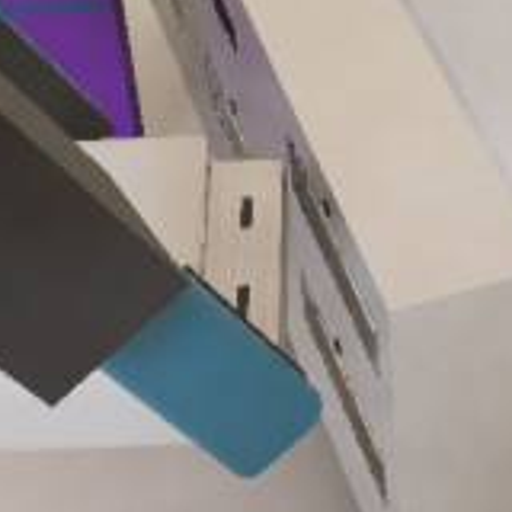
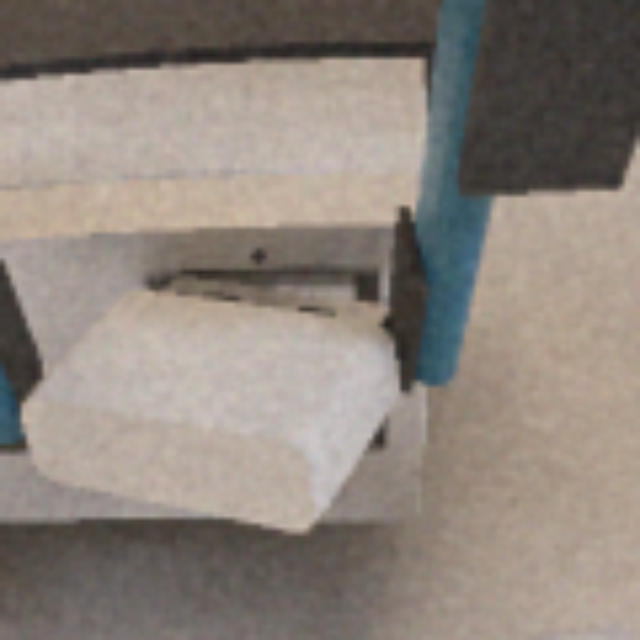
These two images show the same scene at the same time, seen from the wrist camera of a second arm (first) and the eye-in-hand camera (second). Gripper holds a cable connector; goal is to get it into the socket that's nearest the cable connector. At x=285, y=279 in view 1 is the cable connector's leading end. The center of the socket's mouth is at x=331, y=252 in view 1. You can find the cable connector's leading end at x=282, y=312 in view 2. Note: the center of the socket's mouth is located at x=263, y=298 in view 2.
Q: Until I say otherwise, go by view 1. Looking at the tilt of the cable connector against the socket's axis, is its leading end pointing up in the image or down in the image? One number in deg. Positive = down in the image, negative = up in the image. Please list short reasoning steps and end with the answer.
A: Leading end at x=285, y=279
10 mm back along its center line: x=192, y=283
If it were straight, that would be at x=195, y=303
The difference has a component of 19.9 px up in the image
At about 9.37 px/mm, that's 19.9 / 9.37 = 2.1 mm
Its back end leans asin(2.1 / 10) = 12° that way, so its leading end points down in the image
=> 12
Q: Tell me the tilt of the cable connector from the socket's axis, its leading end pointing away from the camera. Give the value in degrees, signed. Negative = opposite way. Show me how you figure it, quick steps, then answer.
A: If it were straight, the cable connector would be seen about 81° from end-on
It's seen about 94° from end-on
Its back end leans 94 - 81 = 13° farther from the camera, so its leading end points closer to the camera
=> -13
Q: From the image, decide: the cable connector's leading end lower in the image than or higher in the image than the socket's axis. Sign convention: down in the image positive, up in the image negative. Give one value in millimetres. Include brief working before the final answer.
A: Leading end at x=285, y=279, socket at x=331, y=252
Gap along the axis ≈ 6.2 mm
Pushed straight in, it lands at x=340, y=264
Its miss has a component of 14.6 px down in the image
Scale that way ≈ 9.22 px/mm
Offset = 14.6 / 9.22 = 1.6 mm
=> 1.6
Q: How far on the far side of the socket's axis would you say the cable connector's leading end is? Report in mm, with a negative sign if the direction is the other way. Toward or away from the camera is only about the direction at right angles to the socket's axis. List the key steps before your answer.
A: View 1: leading end at x=285, y=279, socket at x=331, y=252
View 2: leading end at x=282, y=312, socket at x=263, y=298
Let g be the gap along the axis, d the offset away from view 1's camera, and s the offset downward in view 1
s ≈ 1.6 mm
In view 1 it looks 5.5 mm out along the axis: 0.98 g + 0.17 d = 5.5
In view 2 it looks 1.3 mm out along the axis: 0.51 g + 0.76 d + 0.41 s = 1.3
Solving: g = 6.2 mm, d = -3.3 mm
=> -3.3
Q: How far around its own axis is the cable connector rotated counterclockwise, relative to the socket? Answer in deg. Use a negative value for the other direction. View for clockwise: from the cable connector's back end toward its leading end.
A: 0
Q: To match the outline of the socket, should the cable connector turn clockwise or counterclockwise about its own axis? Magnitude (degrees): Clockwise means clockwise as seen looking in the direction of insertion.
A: 0 degrees
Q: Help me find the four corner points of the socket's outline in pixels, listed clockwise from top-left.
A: x=288, y=136, x=375, y=325, x=378, y=376, x=293, y=187
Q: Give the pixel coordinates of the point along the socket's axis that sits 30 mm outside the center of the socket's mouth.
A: x=63, y=322
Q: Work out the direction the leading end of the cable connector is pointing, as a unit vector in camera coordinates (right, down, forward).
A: [1.00, -0.04, -0.04]
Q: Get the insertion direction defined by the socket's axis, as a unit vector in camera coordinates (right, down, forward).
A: [0.95, -0.24, 0.18]
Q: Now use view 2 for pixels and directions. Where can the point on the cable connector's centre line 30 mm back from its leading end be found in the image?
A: x=178, y=441
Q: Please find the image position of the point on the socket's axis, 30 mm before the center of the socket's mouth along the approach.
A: x=233, y=424
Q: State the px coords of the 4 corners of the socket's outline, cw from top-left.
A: x=146, y=277, x=378, y=272, x=379, y=321, x=154, y=325
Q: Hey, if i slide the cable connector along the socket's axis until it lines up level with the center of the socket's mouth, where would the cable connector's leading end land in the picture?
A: x=287, y=290
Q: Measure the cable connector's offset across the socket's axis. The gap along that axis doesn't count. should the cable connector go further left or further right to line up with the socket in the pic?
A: further left
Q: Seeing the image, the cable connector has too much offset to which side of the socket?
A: The right
